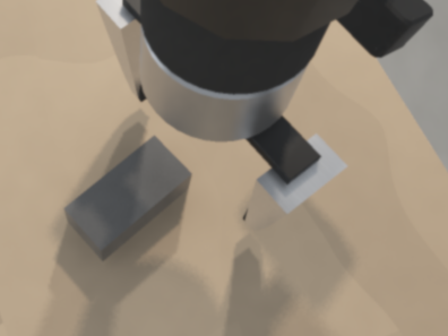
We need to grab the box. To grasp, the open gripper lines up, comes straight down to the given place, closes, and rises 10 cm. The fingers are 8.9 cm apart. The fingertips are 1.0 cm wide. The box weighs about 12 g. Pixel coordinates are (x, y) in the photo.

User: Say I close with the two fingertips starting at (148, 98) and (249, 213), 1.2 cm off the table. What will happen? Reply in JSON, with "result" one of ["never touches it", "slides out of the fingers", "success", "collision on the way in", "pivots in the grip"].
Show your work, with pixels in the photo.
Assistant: Way in: clear.
Between the pads: nothing. They close 0.9 cm to the side of it.
Answer: {"result": "never touches it"}
